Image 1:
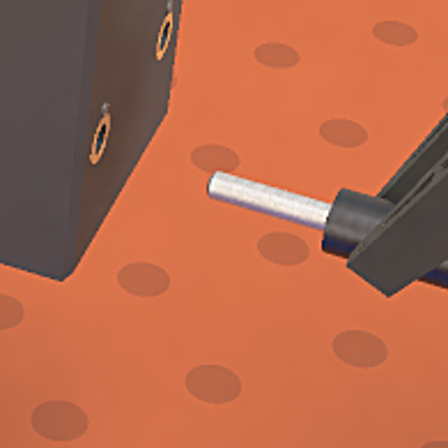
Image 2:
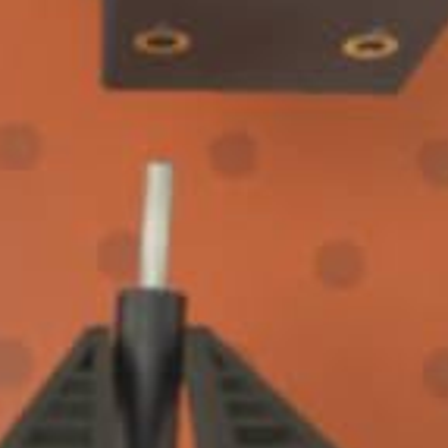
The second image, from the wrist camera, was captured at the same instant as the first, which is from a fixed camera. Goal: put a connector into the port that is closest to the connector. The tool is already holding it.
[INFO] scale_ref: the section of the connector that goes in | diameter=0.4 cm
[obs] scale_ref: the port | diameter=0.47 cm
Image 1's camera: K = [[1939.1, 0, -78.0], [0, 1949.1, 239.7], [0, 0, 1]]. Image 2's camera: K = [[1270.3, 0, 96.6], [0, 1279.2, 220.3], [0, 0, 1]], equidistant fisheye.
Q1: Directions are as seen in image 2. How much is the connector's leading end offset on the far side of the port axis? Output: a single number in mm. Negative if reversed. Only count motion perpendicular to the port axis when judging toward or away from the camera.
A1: 2

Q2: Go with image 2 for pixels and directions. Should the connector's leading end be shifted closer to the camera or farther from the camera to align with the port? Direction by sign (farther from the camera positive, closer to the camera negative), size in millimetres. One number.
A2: -2

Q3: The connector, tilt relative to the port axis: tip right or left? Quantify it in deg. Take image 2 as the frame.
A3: 4.1 deg right

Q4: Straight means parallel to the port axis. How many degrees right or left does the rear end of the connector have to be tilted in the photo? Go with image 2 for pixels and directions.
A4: 4.1° right.

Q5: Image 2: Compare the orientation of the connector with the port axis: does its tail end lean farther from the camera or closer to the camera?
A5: Closer

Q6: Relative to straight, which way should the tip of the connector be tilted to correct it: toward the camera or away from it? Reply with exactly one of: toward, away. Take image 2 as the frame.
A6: toward
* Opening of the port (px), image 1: (100, 139)
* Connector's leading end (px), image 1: (210, 183)
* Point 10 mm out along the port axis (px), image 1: (167, 157)
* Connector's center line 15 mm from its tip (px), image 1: (312, 213)
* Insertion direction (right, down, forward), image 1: [-0.92, -0.28, 0.29]
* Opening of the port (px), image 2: (161, 41)
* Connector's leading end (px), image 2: (161, 164)
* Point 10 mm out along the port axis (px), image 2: (162, 111)
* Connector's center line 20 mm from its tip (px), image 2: (151, 311)
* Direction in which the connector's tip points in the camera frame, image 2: [0.08, -0.96, 0.28]
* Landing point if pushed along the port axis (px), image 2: (159, 47)
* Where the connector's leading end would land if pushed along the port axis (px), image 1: (98, 152)

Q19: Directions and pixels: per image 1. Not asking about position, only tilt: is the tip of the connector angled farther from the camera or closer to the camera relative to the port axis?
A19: Farther

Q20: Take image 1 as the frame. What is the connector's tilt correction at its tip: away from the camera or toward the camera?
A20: The tip needs 4.9° toward the camera.
